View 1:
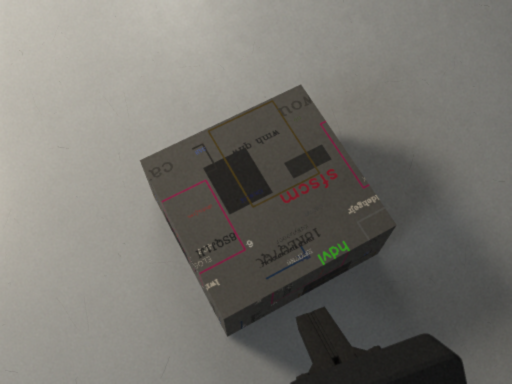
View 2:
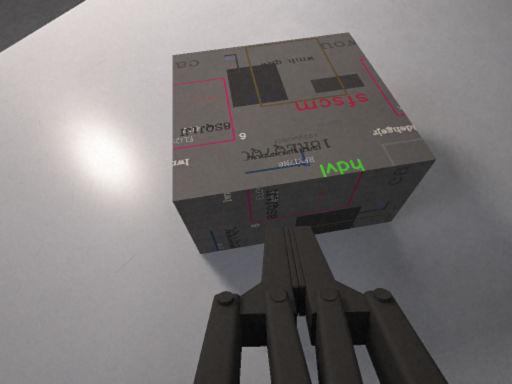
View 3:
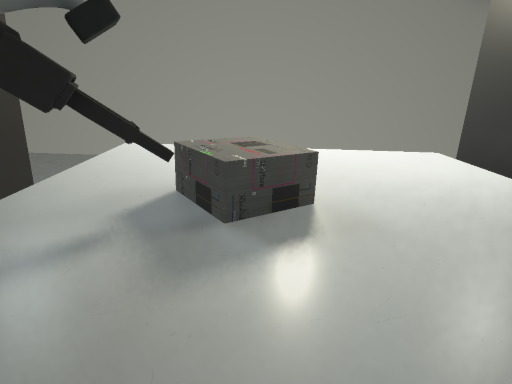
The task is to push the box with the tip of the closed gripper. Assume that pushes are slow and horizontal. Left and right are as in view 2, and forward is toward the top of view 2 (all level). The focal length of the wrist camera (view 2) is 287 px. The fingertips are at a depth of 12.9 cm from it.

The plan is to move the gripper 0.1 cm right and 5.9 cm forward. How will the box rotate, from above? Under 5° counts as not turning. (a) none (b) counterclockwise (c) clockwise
a

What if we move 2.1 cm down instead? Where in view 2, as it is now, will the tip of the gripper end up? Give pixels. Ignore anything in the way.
[285, 256]

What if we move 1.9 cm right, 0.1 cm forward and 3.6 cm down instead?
[318, 264]

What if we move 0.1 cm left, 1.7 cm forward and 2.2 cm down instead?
[281, 228]

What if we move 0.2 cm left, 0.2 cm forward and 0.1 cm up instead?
[283, 233]
